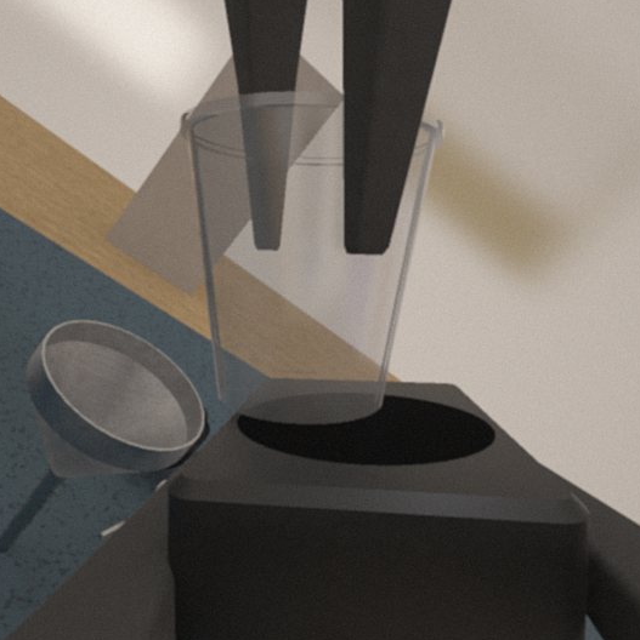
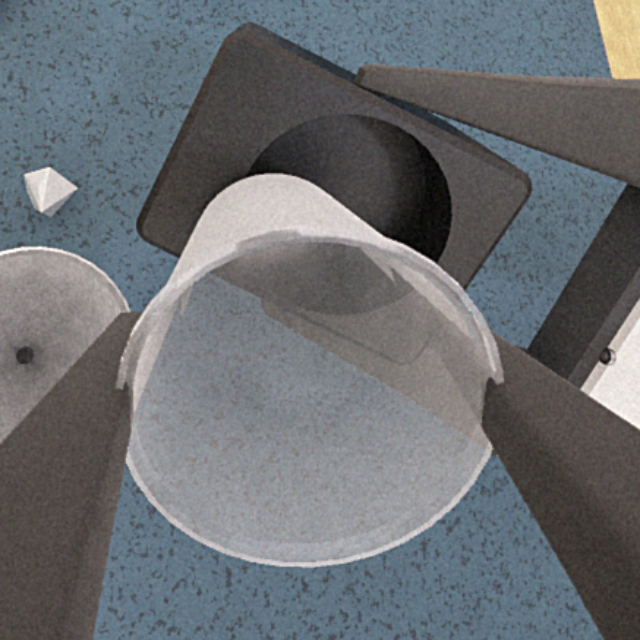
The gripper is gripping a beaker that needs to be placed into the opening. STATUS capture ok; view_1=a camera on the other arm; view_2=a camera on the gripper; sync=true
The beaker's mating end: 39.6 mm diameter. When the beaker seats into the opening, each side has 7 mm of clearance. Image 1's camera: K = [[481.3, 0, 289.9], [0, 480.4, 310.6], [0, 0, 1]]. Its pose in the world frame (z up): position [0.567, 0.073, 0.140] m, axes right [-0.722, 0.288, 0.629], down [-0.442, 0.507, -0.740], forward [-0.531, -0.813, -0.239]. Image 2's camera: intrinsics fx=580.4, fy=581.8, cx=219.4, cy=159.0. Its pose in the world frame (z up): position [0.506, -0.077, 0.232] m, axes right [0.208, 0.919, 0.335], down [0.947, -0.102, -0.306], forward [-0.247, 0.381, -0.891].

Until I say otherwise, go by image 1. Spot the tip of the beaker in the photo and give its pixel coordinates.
(299,394)
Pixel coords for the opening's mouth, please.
(361,419)
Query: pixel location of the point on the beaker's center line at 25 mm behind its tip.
(304,293)
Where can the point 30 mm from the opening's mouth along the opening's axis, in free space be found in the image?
(363,280)
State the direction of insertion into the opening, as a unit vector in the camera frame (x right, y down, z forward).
[-0.01, 1.00, 0.05]
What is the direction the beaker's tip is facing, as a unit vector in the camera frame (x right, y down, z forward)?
[-0.04, 0.99, 0.13]
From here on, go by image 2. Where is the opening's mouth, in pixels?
(342,219)
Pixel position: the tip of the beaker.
(271,248)
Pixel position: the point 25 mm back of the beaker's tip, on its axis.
(282,295)
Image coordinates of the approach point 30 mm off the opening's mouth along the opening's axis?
(361,272)
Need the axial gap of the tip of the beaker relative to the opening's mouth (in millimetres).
2.2
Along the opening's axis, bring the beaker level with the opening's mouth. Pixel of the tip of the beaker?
(271,245)
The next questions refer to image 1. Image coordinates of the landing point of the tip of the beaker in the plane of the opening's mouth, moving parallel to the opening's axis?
(299,403)
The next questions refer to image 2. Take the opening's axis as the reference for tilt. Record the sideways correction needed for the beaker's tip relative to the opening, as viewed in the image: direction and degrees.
Right, 5°
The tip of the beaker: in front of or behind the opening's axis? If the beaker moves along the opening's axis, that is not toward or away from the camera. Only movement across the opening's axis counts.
behind
